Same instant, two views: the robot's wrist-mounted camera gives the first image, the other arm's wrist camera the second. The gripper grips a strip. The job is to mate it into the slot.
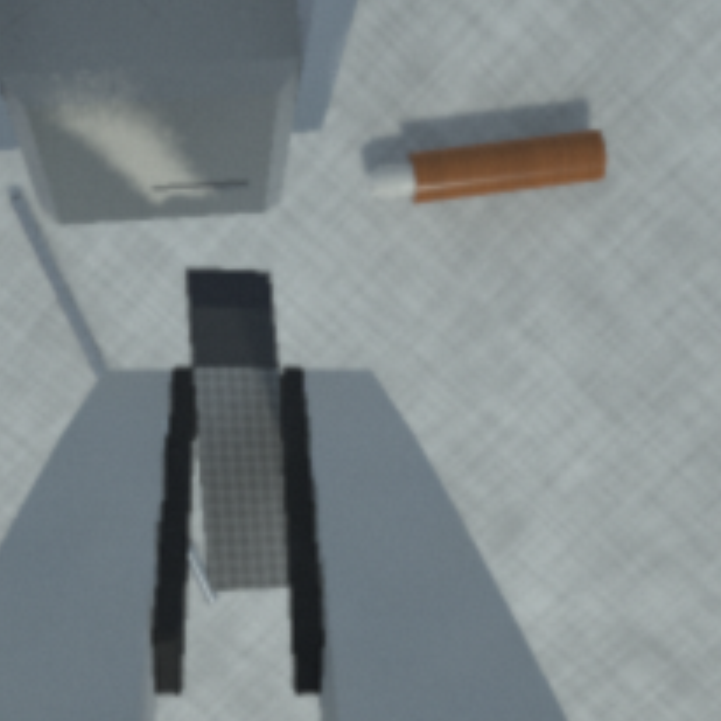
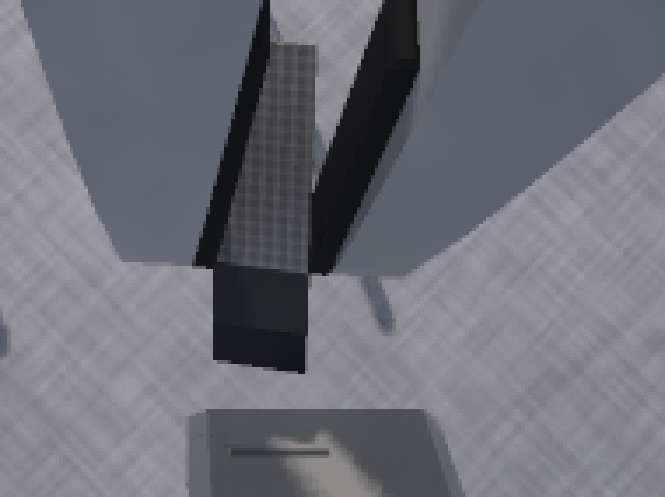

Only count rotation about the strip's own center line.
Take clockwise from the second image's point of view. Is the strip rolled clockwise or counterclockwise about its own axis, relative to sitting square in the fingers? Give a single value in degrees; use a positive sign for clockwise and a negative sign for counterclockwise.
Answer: 19

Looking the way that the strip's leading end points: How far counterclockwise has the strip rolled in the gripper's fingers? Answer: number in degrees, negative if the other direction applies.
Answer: -19
